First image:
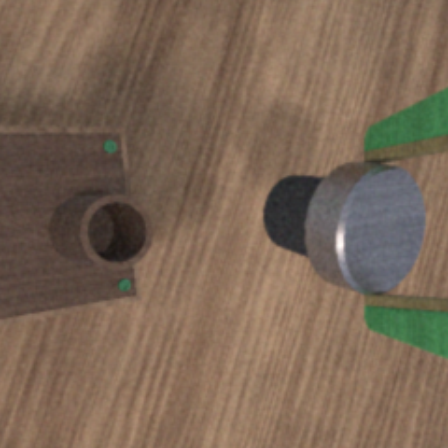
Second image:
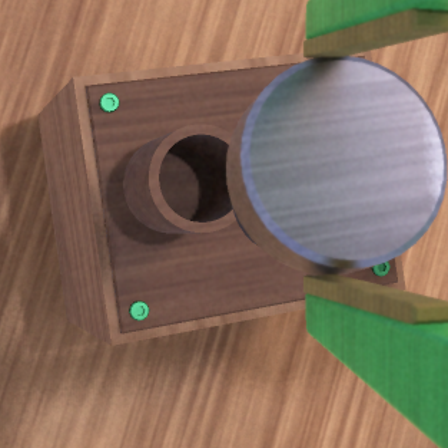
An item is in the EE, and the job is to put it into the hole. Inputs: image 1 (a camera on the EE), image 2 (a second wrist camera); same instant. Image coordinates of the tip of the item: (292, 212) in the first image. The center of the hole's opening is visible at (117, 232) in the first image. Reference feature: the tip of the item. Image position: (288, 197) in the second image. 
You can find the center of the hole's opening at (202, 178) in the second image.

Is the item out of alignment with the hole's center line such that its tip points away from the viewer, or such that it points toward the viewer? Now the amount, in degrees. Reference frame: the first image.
4° toward
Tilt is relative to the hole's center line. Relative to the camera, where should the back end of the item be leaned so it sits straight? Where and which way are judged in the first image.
Toward the camera
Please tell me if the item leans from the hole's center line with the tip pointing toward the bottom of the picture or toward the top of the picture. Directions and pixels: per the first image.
up
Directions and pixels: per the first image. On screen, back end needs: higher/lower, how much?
Higher, 8°
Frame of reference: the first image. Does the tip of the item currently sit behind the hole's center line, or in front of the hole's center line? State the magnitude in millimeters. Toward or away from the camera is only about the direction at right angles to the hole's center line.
9.0 mm behind
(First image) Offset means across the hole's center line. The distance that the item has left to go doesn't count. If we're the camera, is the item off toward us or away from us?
away from us
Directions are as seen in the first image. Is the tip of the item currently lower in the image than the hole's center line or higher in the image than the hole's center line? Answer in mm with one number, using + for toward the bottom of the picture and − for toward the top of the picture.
-7.8
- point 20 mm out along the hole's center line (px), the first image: (141, 233)
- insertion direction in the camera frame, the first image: [-0.64, -0.06, 0.77]
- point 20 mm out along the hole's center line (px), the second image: (224, 173)
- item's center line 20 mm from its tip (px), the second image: (323, 174)
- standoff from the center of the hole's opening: 90.7 mm
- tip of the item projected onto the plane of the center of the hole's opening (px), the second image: (167, 210)
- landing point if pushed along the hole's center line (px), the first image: (142, 211)
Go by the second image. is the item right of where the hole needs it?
no
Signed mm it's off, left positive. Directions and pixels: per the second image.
8.7 mm
